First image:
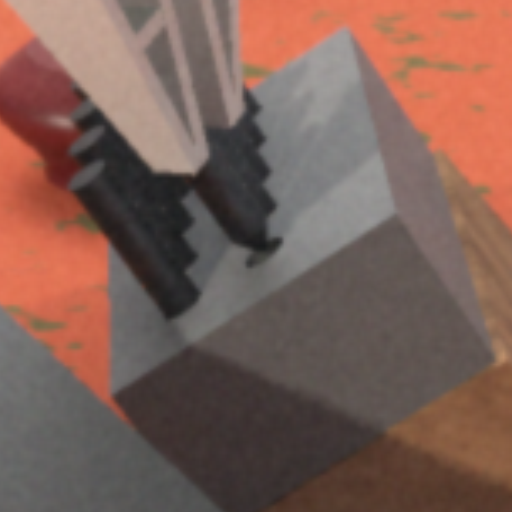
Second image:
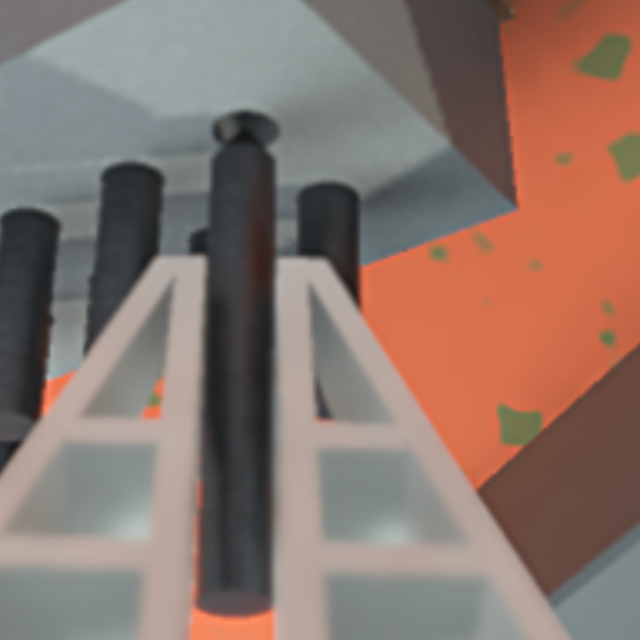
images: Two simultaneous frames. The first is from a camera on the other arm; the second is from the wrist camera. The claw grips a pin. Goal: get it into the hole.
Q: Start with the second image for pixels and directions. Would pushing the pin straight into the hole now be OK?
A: Yes. It's lined up and straight, so guide it straight in.
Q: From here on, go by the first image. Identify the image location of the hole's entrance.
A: [264, 252]
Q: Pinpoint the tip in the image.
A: [263, 250]
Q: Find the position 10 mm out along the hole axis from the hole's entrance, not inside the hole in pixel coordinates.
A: [202, 165]
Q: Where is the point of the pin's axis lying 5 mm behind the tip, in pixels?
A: [233, 207]
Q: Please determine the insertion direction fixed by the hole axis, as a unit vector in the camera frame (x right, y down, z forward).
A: [0.53, 0.70, 0.47]
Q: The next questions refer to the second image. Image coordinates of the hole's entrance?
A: [245, 131]
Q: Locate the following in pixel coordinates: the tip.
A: [244, 132]
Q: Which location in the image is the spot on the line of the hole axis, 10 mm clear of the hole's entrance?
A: [242, 268]
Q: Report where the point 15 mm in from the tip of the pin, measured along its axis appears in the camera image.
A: [239, 345]
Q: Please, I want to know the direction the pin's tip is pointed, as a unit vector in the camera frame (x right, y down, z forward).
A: [0.01, -0.83, 0.56]
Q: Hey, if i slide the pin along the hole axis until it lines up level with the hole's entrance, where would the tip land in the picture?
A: [244, 130]
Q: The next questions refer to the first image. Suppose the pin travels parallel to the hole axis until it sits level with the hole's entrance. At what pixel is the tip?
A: [264, 251]
